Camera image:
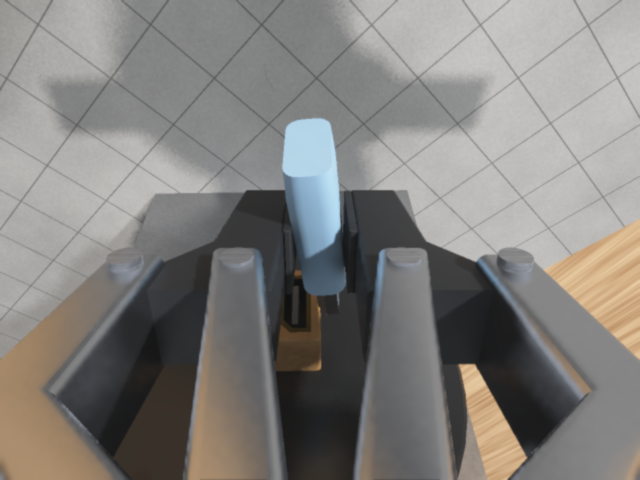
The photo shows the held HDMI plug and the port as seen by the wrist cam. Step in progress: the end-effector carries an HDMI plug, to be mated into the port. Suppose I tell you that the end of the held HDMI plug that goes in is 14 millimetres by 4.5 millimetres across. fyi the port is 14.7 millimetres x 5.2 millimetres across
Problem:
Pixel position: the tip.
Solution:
(328, 288)
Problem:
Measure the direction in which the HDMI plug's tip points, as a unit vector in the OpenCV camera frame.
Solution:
[0.10, 0.68, 0.72]
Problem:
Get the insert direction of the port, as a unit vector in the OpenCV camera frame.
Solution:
[0.00, 0.75, 0.67]
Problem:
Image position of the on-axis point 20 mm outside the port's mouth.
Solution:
(291, 239)
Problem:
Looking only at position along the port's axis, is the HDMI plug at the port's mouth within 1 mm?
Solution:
no
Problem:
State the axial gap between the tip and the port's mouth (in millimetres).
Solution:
5 mm
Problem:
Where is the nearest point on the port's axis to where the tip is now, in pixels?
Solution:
(294, 289)
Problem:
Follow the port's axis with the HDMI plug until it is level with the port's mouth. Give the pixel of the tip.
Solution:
(328, 301)
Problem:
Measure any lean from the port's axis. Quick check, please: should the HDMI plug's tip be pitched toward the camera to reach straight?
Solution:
Yes
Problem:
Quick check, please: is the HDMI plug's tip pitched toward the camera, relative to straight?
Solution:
No
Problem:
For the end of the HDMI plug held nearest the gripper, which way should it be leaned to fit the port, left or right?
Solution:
right
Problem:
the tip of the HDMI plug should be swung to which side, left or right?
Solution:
left
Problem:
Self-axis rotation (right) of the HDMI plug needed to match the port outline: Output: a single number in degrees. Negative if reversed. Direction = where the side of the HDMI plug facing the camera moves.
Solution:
1
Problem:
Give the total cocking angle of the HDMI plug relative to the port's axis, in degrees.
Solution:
7 degrees
